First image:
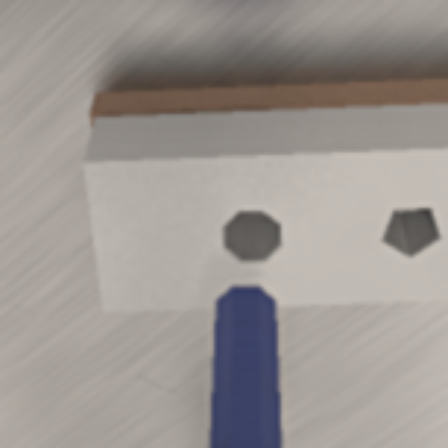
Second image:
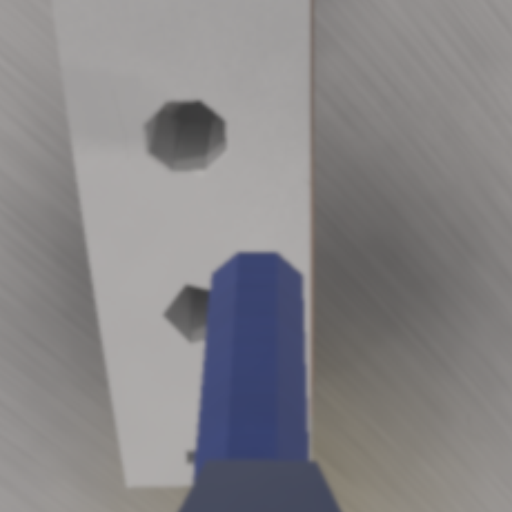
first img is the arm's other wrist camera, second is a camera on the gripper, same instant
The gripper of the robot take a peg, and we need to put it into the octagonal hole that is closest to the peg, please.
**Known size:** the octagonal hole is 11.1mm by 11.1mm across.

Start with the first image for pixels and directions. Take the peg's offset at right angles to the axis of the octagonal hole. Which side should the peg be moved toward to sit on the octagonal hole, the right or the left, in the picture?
right
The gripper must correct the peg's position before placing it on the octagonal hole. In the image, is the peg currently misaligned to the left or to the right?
To the left
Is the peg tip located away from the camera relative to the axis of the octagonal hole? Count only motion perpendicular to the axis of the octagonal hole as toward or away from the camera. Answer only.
no
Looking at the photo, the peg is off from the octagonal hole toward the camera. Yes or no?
Yes
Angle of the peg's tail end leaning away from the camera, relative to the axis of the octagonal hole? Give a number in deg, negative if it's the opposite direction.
0
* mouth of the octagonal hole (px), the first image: [252, 237]
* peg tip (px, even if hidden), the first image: [245, 309]
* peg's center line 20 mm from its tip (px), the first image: [245, 386]
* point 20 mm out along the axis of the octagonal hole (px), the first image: [253, 293]
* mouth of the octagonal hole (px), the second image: [186, 137]
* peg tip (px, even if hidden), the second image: [257, 287]
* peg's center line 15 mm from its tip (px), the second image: [254, 373]
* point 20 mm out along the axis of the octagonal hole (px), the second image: [174, 204]
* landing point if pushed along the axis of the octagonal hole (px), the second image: [262, 130]
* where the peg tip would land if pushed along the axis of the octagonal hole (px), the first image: [245, 188]
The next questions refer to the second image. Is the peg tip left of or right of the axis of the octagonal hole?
right
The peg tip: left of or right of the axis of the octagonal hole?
right
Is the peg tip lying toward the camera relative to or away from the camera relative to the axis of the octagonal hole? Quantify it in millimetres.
2 mm toward
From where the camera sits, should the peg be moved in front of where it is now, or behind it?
behind
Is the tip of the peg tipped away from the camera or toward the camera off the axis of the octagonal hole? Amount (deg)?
0 degrees
